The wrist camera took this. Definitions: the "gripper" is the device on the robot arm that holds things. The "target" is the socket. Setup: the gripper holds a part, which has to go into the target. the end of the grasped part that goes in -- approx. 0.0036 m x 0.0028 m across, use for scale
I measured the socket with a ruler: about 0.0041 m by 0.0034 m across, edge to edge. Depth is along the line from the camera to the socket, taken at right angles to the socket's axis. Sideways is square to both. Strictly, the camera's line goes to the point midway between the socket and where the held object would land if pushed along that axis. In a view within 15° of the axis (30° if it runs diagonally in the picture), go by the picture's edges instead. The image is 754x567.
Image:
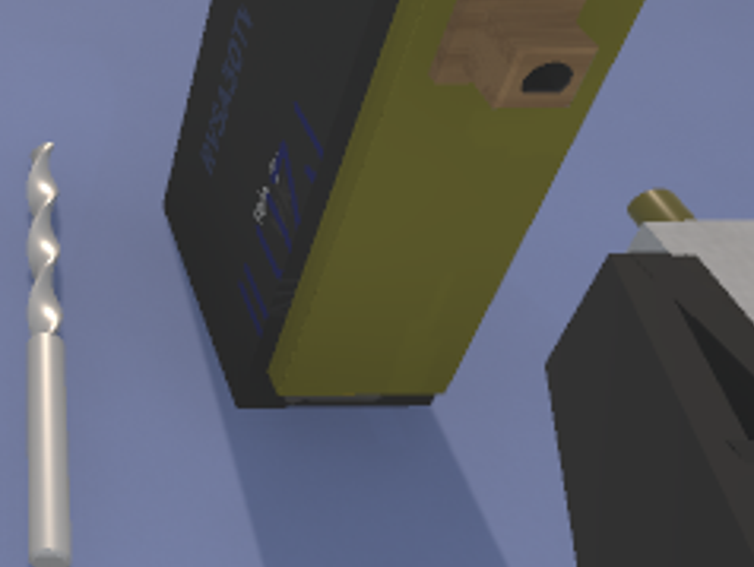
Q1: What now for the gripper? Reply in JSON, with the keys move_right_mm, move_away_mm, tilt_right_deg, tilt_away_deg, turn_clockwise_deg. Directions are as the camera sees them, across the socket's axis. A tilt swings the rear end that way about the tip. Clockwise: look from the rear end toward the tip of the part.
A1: {"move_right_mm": 0.0, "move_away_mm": 0.0, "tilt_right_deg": 0, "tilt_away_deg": 0, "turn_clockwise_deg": 0}
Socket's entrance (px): (546,81)
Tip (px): (650,203)
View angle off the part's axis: 55.4 deg
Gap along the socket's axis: 15.8 mm
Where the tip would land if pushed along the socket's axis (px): (546,81)
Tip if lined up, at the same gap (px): (650,203)
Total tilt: 0.0 deg
